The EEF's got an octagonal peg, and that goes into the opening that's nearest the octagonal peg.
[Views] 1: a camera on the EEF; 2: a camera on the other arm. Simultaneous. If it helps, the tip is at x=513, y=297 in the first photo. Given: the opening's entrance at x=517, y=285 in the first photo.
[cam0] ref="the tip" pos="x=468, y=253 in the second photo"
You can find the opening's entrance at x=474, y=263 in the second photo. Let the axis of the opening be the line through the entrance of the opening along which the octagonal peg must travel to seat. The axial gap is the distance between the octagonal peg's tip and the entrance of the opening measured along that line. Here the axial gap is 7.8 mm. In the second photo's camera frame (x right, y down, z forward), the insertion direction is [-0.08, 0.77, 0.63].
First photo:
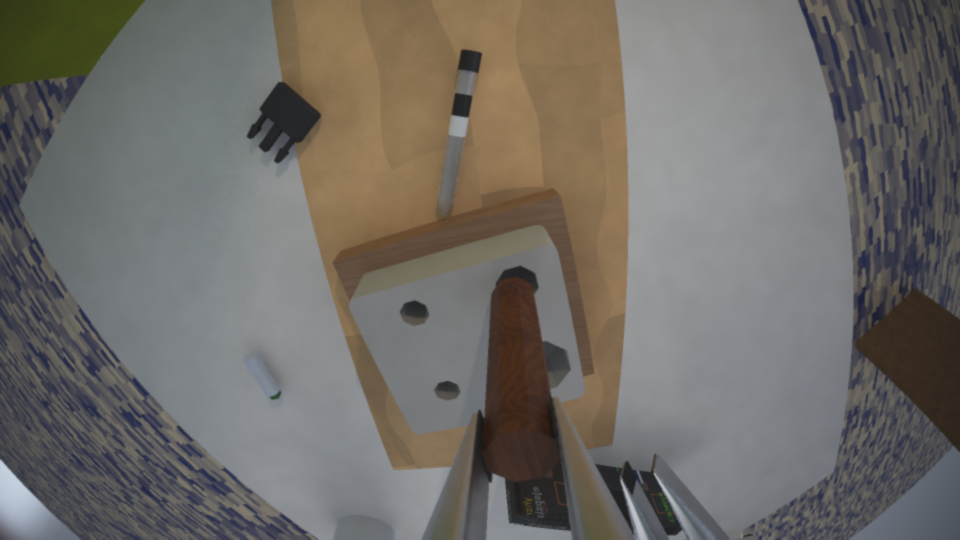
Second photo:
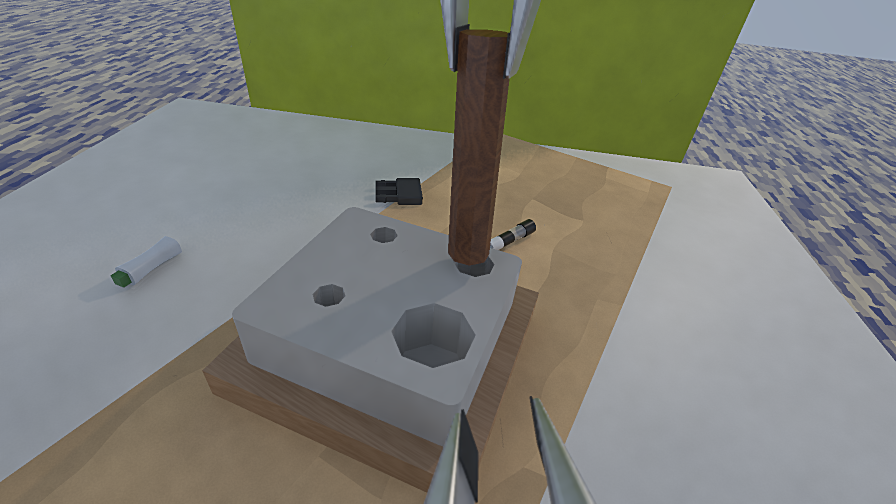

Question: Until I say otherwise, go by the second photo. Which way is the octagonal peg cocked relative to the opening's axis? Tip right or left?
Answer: Right

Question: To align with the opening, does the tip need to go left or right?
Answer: Right

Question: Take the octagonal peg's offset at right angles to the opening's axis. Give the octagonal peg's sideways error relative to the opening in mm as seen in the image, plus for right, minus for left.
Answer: -4.2 mm

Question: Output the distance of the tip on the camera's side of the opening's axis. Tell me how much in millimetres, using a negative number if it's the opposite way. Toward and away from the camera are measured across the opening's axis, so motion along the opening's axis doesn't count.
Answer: 1.1

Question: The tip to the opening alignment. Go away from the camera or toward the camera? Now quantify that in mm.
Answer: 1.1 mm away

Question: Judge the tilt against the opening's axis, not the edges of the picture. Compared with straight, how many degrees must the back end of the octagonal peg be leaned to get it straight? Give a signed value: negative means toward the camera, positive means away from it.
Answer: -5°

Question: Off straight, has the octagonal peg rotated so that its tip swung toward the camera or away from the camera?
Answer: Toward the camera

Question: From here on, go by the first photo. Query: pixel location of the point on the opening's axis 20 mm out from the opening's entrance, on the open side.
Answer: x=521, y=302

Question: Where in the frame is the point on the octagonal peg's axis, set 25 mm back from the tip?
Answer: x=514, y=317

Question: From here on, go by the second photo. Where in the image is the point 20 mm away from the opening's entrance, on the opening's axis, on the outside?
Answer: x=477, y=237

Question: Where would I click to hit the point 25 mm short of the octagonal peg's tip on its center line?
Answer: x=471, y=217

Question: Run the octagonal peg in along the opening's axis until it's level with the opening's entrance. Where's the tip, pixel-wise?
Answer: x=467, y=263

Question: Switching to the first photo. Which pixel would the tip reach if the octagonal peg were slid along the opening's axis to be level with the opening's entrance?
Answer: x=511, y=290

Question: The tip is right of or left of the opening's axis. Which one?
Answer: Left

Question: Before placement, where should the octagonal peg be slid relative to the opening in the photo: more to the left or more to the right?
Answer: It should be slid more to the right.

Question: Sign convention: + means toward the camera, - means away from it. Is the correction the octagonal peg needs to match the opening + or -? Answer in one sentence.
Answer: The correction is +.

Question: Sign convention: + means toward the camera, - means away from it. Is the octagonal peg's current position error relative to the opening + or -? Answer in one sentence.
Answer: The error is -.
